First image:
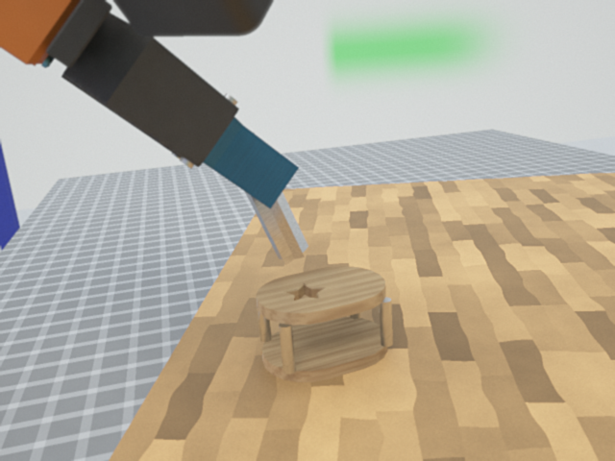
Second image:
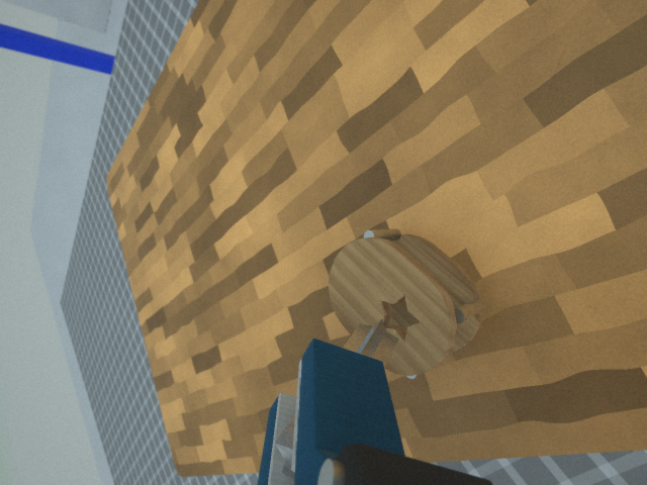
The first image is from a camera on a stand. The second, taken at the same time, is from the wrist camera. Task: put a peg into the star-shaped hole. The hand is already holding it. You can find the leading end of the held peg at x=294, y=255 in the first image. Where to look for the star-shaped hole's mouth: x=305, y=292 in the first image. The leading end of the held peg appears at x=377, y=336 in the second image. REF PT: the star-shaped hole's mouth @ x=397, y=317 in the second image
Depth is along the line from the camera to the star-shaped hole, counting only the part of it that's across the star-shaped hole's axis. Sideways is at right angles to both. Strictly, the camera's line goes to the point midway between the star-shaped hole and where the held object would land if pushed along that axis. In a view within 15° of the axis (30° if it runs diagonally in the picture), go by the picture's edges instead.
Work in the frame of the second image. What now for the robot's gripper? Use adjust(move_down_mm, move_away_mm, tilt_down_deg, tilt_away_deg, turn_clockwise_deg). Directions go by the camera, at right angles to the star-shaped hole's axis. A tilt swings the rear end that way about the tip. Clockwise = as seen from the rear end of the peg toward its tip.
adjust(-3.1, 1.6, -19, 8, 0)
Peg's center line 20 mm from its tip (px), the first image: x=273, y=212
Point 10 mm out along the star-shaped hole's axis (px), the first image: x=303, y=269
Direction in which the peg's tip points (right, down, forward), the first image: [0.39, 0.84, 0.39]
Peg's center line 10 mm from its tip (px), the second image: x=367, y=353
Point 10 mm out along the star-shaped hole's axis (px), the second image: x=381, y=324
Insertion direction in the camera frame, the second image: [0.67, -0.06, 0.74]
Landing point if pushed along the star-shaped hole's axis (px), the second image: x=404, y=324
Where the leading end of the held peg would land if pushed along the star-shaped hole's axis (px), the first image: x=297, y=294
